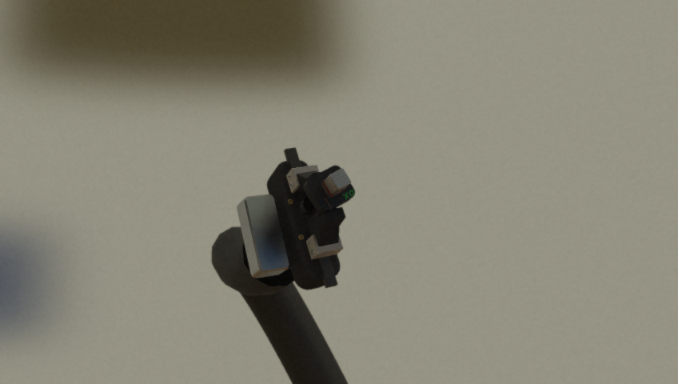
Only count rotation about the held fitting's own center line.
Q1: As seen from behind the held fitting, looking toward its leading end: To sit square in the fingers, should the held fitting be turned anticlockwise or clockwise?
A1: Anticlockwise
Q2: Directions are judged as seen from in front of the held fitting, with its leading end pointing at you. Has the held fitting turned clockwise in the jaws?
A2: No
